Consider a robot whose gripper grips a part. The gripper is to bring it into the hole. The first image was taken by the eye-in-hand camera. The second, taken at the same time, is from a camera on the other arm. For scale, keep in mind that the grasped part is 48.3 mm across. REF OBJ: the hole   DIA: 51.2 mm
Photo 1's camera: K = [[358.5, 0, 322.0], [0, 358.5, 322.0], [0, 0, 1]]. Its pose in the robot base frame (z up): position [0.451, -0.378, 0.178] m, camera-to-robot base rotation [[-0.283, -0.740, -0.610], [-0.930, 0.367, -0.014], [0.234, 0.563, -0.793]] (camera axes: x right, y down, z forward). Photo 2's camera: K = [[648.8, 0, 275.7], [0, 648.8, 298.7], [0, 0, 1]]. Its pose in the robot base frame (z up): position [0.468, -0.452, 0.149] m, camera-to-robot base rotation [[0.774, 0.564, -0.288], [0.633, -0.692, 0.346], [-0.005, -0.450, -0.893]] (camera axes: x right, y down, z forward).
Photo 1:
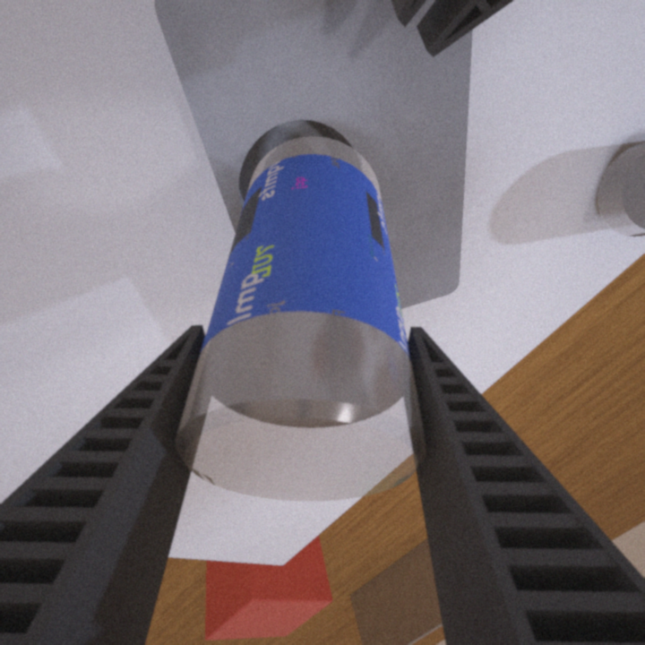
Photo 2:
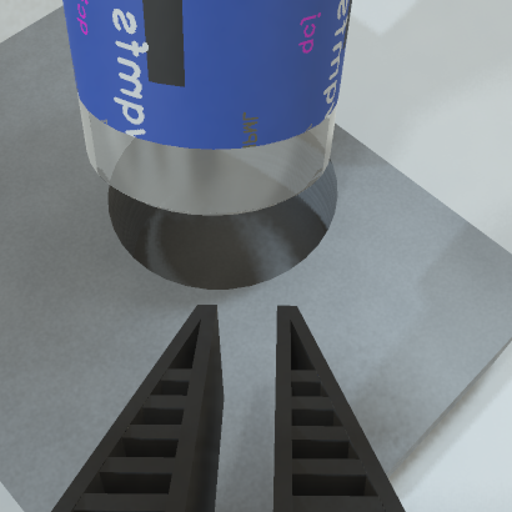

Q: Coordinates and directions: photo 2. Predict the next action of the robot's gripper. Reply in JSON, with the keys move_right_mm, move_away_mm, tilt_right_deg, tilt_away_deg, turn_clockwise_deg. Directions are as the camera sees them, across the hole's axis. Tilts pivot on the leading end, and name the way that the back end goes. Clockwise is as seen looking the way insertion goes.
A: {"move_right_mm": 1.5, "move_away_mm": 0.7, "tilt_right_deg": -7, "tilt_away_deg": -18, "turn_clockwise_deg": 0}
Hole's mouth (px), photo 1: (303, 191)
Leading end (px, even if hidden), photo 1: (314, 201)
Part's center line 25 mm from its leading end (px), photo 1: (312, 242)
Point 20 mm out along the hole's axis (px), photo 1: (313, 206)
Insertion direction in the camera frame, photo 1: [-0.23, -0.56, 0.79]
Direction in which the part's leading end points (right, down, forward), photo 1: [0.01, -0.75, 0.66]
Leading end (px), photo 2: (210, 149)
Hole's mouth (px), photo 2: (223, 188)
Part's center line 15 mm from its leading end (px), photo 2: (210, 79)
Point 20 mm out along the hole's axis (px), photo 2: (215, 126)
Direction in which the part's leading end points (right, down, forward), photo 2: [-0.06, 0.72, 0.69]
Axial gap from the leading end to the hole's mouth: 1.43 cm
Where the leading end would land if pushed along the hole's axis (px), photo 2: (216, 191)
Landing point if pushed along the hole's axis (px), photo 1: (307, 191)
